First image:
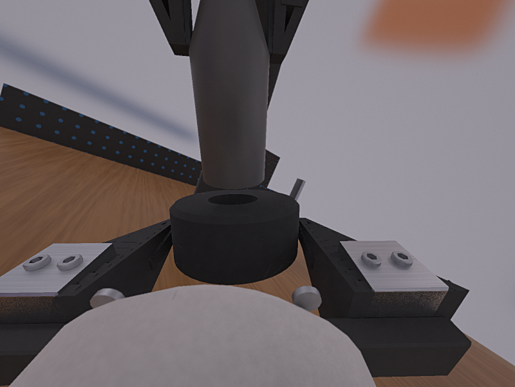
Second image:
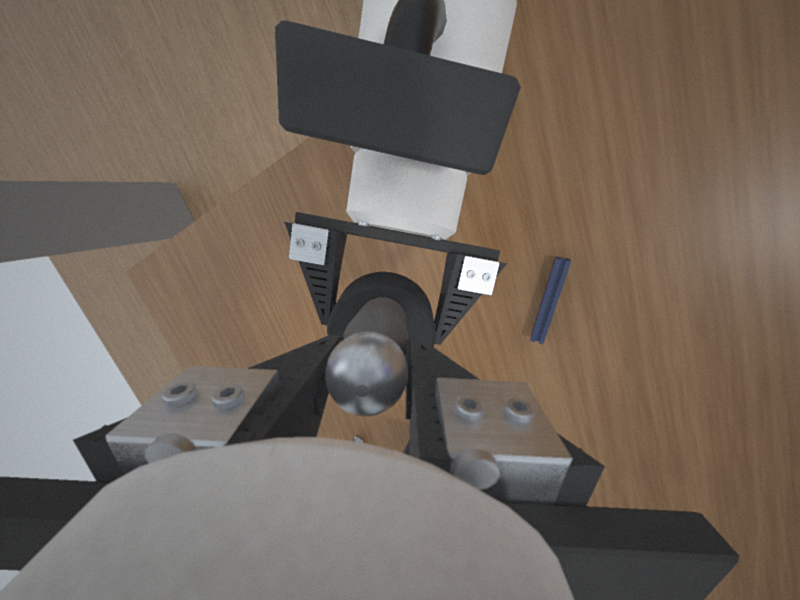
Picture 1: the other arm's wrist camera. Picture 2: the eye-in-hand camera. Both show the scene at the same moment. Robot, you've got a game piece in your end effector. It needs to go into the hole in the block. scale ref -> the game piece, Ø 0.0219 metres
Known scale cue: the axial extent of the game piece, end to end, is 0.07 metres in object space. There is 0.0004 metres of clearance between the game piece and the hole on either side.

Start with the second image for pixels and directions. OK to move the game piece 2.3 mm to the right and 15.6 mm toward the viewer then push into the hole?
No. That move goes the wrong way. Tilt the game piece's rear end 15° away from the viewer, pivoting on its leading end. Shift the game piece 2.3 mm to the right and 15.6 mm away from the viewer. Then push it straight in.
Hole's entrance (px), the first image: [233, 198]
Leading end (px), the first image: [234, 178]
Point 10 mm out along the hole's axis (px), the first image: [232, 177]
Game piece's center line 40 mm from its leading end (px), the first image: [229, 38]
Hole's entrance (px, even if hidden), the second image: [384, 338]
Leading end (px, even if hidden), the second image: [382, 321]
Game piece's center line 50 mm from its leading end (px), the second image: [371, 358]
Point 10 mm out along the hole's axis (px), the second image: [382, 349]
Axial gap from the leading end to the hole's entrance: 11.1 mm
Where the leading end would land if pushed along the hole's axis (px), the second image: [384, 310]
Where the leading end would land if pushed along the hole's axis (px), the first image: [235, 207]
